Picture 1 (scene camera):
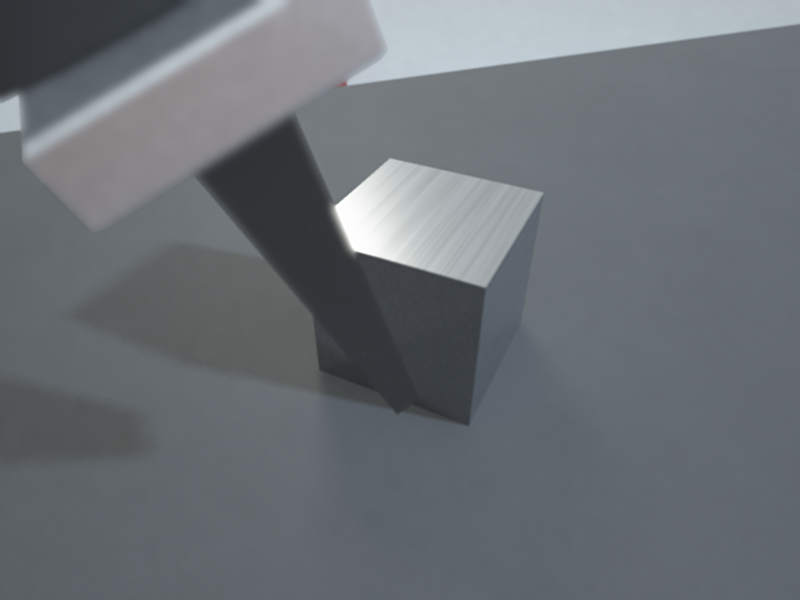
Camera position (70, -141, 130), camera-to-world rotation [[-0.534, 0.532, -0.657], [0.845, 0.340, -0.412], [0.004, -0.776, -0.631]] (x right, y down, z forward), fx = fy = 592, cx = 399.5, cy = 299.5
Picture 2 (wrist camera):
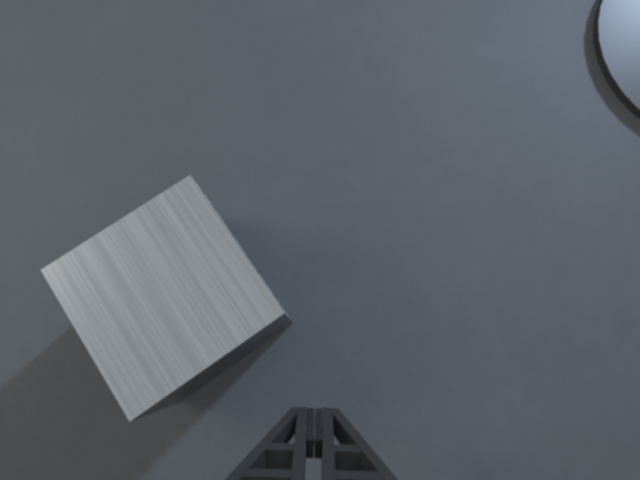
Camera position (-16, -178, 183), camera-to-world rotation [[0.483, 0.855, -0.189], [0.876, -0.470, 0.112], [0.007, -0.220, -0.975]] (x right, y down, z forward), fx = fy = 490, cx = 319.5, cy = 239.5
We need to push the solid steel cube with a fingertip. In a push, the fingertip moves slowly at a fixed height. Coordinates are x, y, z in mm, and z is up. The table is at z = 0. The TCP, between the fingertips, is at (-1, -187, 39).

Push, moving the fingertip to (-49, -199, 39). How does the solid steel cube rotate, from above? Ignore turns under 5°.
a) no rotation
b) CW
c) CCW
c
